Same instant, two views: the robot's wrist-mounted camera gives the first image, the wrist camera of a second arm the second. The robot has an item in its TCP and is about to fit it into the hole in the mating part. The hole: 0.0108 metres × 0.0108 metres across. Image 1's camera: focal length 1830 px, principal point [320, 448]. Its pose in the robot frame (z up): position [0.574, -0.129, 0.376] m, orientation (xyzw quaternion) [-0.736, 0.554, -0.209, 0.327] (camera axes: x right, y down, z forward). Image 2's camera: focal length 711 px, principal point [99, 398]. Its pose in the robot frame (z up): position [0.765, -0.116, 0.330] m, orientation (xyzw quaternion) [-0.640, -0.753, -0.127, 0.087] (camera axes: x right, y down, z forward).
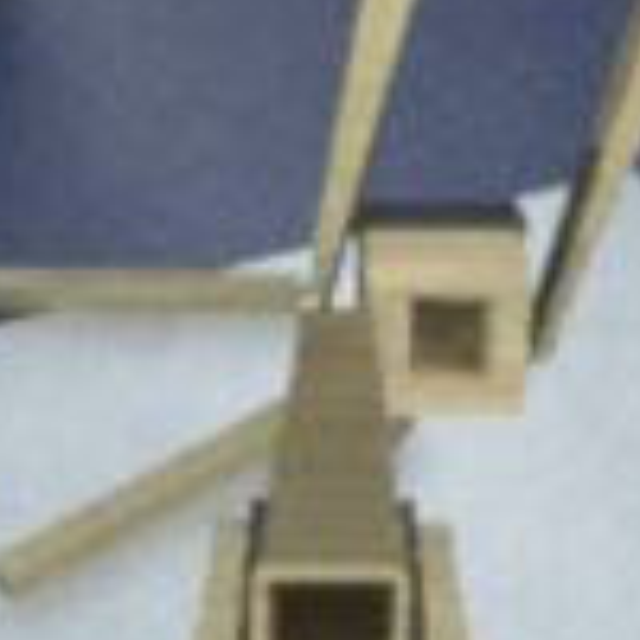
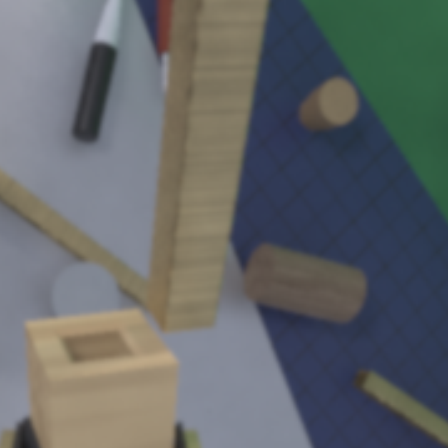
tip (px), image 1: [337, 343]
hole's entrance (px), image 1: [448, 339]
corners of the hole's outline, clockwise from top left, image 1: [409, 300], [488, 301], [486, 377], [408, 376]
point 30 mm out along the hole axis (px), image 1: [462, 402]
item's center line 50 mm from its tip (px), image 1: [336, 409]
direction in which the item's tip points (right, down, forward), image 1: [0.01, -0.20, 0.98]
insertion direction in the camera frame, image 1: [0.01, -0.31, 0.95]
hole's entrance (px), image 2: [97, 341]
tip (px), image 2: [179, 315]
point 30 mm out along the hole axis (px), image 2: [98, 169]
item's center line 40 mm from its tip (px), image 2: [209, 79]
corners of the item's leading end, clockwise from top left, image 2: [144, 304], [195, 298], [216, 327], [162, 333]
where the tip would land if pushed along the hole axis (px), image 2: [178, 331]
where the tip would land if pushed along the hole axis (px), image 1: [337, 337]
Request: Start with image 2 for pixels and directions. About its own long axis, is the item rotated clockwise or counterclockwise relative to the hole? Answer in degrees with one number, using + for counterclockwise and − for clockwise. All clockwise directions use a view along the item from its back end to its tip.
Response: 0
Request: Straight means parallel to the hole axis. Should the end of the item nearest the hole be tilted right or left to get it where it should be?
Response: right
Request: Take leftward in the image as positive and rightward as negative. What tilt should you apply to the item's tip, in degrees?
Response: -2°
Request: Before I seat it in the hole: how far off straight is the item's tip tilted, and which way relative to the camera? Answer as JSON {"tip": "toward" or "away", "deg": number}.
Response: {"tip": "away", "deg": 6}
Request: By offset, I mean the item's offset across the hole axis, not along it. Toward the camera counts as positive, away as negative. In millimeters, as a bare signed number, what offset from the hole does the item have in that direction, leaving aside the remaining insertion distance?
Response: -4.8
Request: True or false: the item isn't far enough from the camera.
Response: False
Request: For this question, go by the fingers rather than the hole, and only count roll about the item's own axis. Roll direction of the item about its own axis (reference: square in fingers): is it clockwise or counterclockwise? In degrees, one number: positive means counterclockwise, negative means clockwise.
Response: 0
